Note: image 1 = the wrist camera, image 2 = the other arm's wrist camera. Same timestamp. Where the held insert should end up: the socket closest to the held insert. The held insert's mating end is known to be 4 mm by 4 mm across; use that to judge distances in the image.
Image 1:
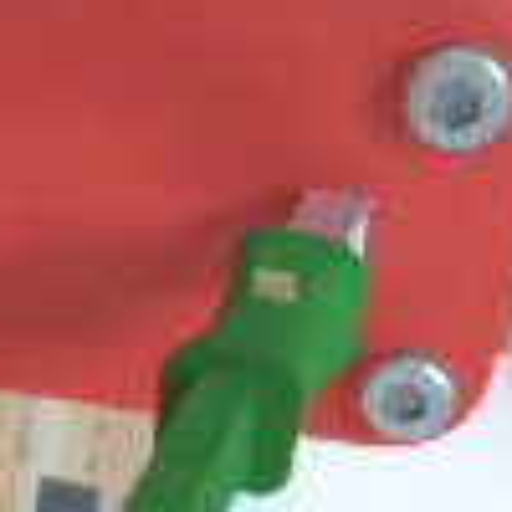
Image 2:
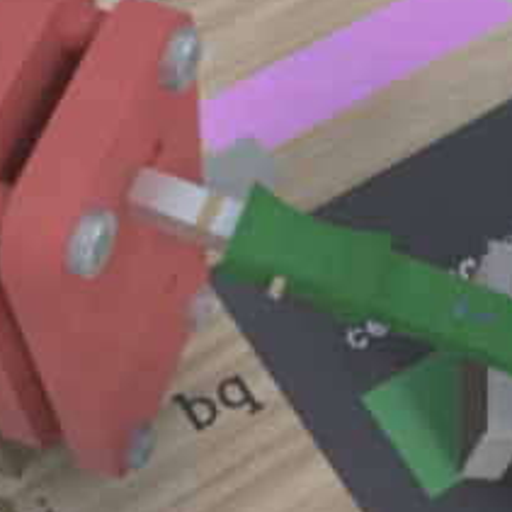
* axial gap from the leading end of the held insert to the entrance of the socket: 0.3 mm
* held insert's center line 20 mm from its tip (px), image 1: x=253, y=372
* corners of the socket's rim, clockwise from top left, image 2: x=162, y=131, x=164, y=152, x=149, y=185, x=146, y=164
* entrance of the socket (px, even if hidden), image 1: x=275, y=288
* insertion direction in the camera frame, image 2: [-0.93, -0.31, 0.18]

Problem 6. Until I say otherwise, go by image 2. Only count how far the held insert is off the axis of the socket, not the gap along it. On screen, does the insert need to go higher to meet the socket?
Yes

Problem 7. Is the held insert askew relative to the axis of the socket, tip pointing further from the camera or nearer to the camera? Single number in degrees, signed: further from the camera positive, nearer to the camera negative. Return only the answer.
-6

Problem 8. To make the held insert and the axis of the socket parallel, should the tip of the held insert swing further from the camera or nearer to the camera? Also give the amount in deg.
6 deg further
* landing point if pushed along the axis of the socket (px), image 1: x=340, y=214
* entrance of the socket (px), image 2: x=155, y=158
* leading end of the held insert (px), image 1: x=339, y=216

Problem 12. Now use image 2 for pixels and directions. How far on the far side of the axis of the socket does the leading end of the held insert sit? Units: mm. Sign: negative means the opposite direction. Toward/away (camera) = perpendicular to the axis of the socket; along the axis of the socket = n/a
-6.1
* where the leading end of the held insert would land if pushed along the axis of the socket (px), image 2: x=129, y=189
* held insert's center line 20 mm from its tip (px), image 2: x=321, y=262
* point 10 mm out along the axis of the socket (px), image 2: x=245, y=188

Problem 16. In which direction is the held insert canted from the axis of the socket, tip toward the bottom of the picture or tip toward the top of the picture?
up
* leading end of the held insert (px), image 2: x=132, y=190

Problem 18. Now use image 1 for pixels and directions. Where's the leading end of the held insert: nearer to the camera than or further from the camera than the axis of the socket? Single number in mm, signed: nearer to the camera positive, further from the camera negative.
+6.7

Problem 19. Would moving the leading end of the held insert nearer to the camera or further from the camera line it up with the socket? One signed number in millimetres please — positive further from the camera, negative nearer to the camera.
+6.7
